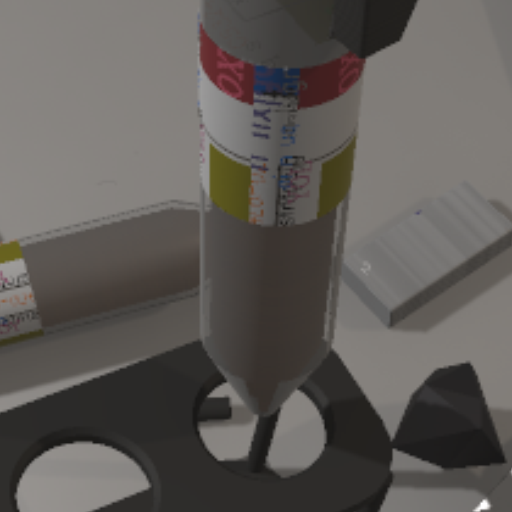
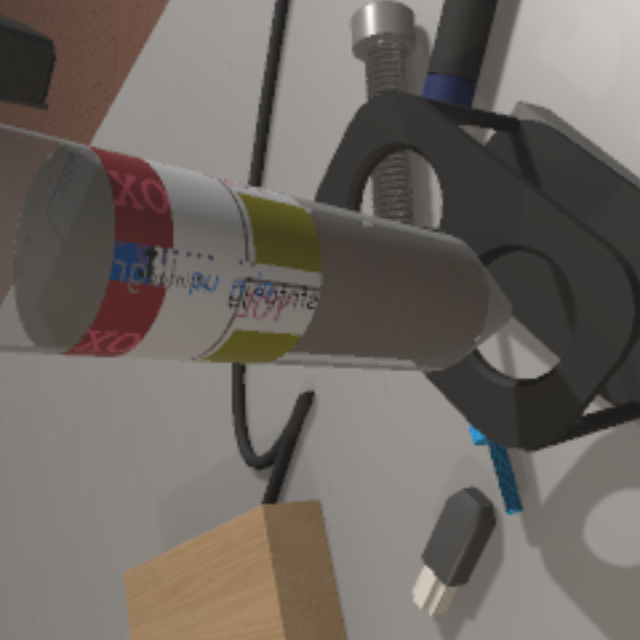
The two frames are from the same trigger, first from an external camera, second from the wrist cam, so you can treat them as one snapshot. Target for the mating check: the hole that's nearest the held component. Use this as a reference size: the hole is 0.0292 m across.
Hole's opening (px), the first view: (264, 419)
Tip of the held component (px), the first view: (262, 404)
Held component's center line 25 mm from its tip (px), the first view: (267, 329)
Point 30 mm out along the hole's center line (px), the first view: (286, 338)
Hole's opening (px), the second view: (511, 316)
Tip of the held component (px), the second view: (498, 312)
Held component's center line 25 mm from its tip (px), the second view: (428, 302)
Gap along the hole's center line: 5.2 mm
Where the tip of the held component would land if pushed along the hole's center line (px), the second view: (511, 311)
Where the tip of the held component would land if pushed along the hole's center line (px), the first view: (259, 417)

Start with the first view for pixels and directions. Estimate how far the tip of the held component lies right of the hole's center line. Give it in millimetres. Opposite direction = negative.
-1.1

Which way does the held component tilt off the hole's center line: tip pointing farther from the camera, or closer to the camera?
Closer

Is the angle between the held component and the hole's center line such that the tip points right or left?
Right

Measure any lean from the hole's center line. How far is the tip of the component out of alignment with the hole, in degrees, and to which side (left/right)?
7 degrees, right

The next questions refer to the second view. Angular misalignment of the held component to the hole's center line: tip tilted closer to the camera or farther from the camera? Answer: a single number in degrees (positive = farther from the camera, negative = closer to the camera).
+1
